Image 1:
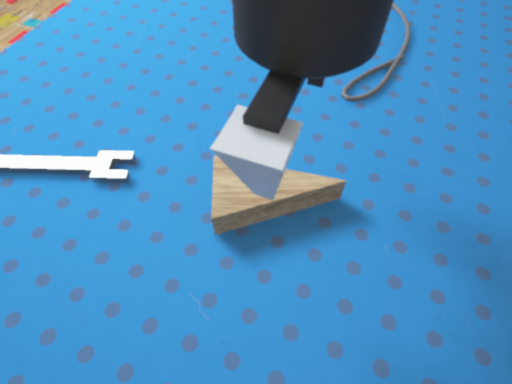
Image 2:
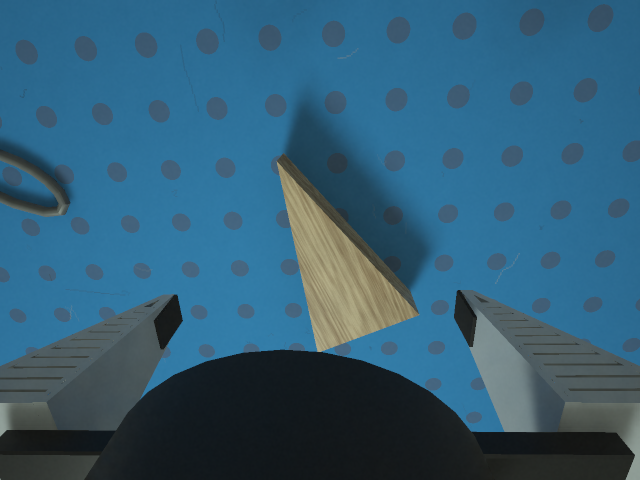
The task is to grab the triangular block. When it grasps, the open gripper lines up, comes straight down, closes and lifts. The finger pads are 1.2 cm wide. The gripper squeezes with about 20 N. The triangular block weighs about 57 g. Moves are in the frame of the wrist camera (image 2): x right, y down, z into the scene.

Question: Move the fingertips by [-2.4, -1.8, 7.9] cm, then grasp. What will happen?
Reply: A finger hits the triangular block on the way in.
